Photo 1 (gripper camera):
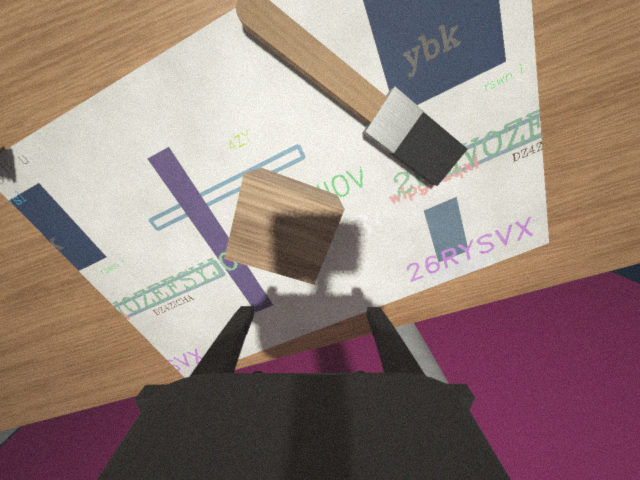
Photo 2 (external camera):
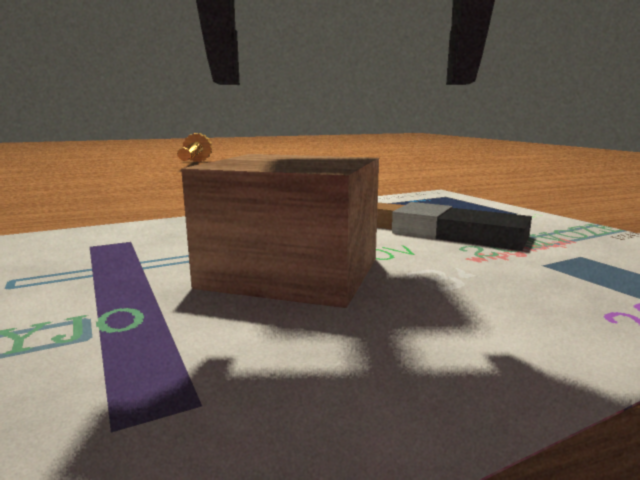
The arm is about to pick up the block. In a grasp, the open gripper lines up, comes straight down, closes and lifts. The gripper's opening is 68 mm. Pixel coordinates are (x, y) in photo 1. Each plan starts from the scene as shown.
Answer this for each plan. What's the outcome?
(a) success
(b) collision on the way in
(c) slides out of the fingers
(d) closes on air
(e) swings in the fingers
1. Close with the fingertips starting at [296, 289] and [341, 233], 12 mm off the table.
c
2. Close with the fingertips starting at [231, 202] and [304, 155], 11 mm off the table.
c
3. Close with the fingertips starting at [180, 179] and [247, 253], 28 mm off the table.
b
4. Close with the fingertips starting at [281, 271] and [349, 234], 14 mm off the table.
c
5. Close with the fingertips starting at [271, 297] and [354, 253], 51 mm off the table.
d
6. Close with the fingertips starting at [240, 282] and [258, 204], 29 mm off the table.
b
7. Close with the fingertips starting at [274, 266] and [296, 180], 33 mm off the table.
a
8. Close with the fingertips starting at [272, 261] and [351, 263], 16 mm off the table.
c
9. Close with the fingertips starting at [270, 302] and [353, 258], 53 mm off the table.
d
